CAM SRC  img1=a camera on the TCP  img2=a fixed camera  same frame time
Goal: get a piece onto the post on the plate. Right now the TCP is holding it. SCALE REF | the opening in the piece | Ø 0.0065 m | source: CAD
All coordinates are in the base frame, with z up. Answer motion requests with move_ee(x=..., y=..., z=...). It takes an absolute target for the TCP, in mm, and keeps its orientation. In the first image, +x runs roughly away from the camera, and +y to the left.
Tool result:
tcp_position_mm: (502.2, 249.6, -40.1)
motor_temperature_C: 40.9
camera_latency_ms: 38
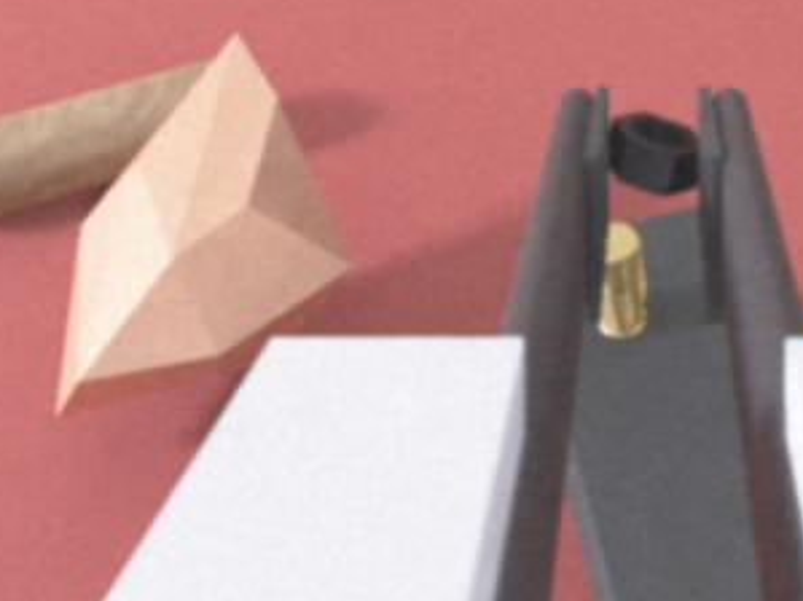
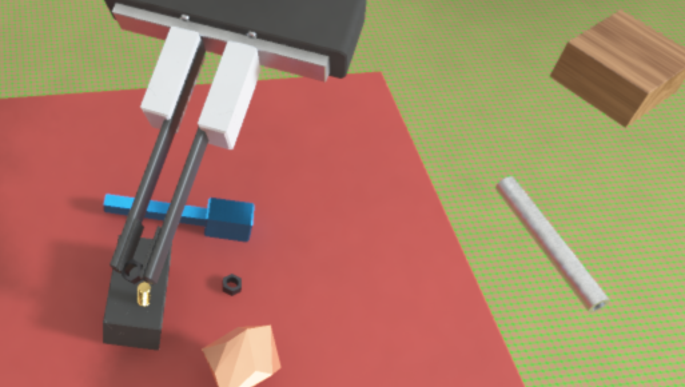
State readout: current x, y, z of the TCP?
(502.2, 249.6, -40.1)
